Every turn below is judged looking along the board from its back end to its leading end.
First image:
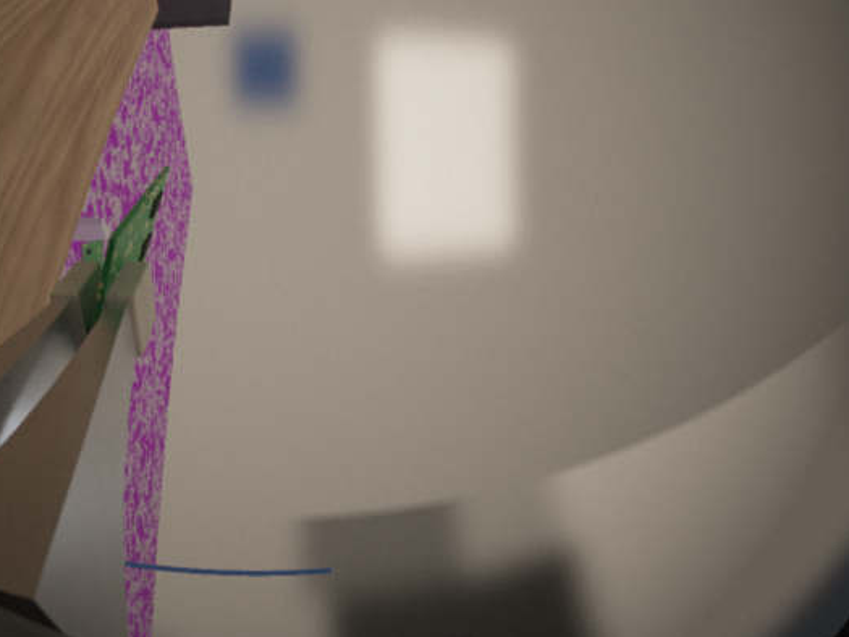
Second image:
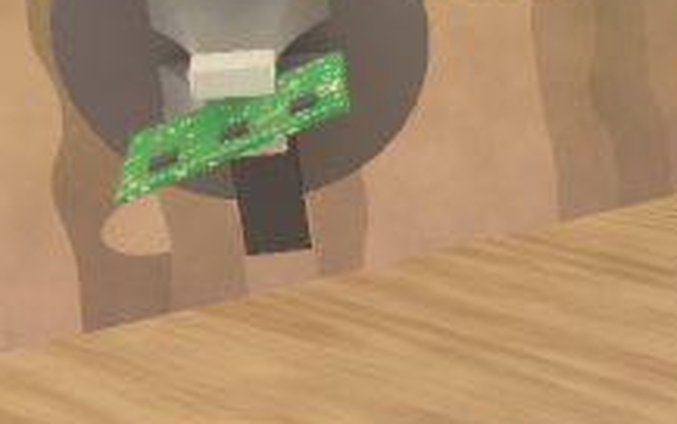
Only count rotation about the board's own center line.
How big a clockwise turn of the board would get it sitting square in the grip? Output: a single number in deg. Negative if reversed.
-19
